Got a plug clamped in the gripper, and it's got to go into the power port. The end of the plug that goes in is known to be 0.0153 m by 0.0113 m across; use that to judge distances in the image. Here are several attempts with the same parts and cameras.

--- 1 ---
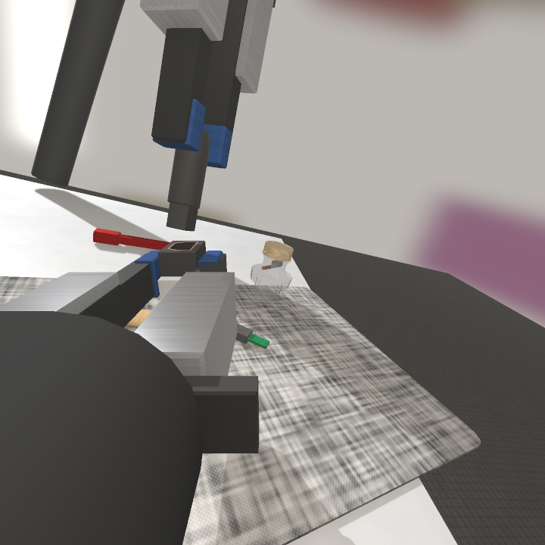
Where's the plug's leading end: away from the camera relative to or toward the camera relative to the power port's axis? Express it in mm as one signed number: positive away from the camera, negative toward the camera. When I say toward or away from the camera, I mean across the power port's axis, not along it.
1.9

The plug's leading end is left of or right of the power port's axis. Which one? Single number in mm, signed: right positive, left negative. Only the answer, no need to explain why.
-0.5
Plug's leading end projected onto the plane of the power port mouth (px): (181, 245)

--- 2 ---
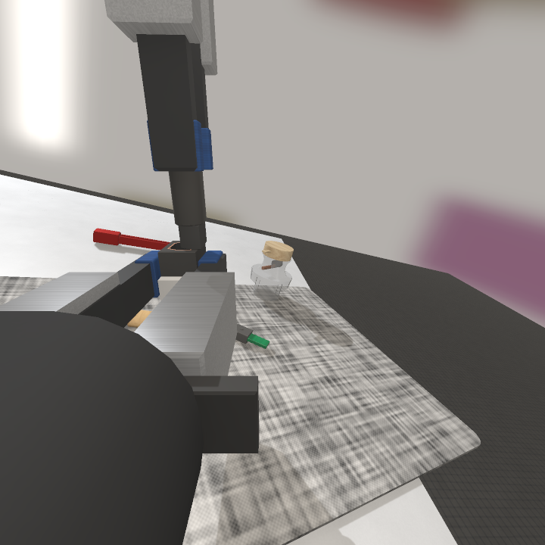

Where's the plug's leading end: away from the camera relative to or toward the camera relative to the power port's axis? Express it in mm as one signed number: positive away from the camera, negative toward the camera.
-2.2

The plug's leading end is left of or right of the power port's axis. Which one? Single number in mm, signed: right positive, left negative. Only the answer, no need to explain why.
5.9
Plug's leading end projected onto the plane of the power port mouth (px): (193, 246)

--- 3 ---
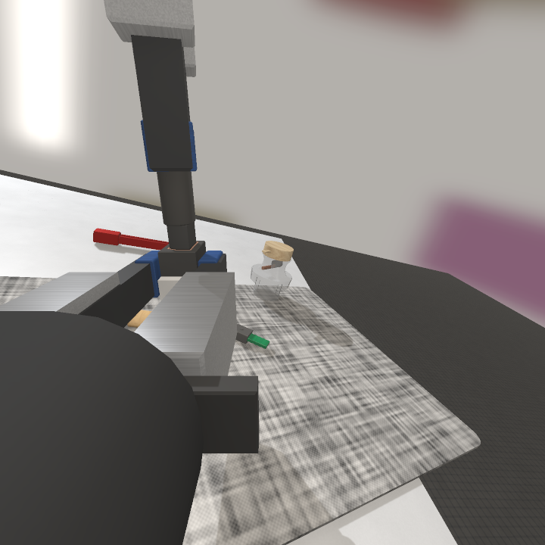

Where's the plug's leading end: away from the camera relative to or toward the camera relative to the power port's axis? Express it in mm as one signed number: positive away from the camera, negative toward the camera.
-0.1

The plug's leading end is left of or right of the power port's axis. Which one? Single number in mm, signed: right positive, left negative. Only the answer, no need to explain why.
0.0
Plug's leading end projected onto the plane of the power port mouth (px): (182, 245)

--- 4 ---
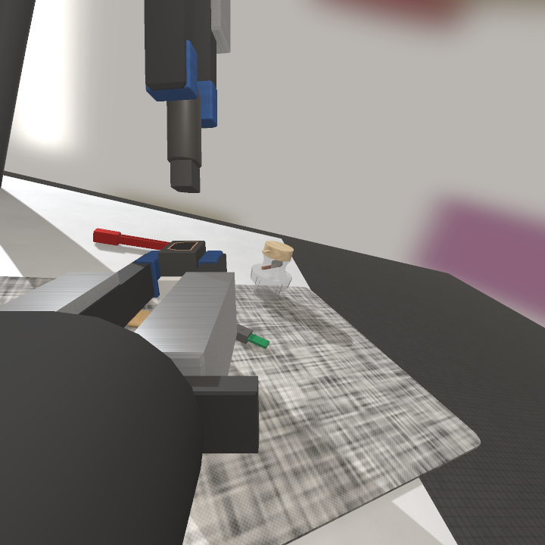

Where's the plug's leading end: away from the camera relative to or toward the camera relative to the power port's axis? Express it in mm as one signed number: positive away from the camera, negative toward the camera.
-2.2

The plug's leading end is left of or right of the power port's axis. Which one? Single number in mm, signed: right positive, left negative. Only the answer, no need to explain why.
4.3
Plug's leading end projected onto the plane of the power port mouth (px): (191, 246)

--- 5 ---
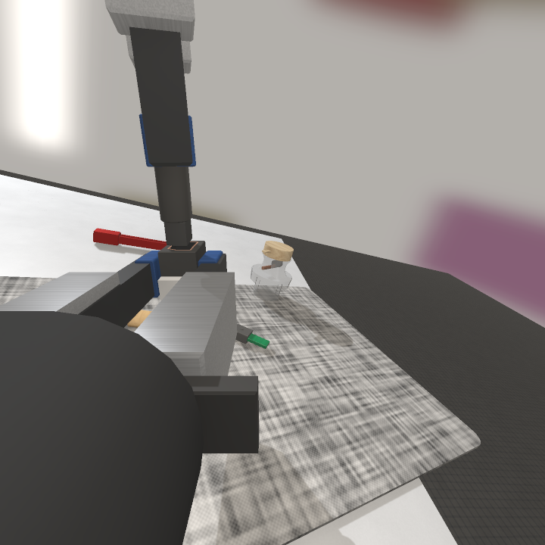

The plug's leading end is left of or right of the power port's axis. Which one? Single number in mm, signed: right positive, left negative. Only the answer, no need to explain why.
-1.6
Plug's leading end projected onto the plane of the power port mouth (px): (179, 245)

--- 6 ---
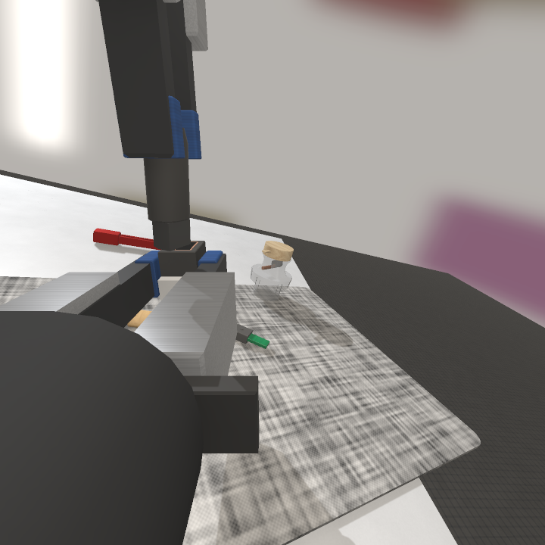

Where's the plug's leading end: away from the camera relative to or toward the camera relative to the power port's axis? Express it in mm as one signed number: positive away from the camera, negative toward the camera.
-20.1

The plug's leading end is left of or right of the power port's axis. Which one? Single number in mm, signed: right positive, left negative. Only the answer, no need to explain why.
-5.8
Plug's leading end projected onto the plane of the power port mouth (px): (172, 257)

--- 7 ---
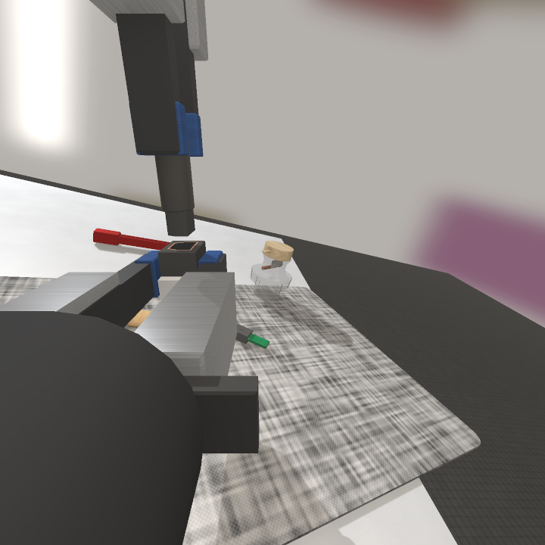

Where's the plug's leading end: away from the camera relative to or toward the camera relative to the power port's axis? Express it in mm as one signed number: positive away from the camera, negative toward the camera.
0.0

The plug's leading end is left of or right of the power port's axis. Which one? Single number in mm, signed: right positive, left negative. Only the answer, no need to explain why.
0.0
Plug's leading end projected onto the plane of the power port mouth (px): (182, 245)
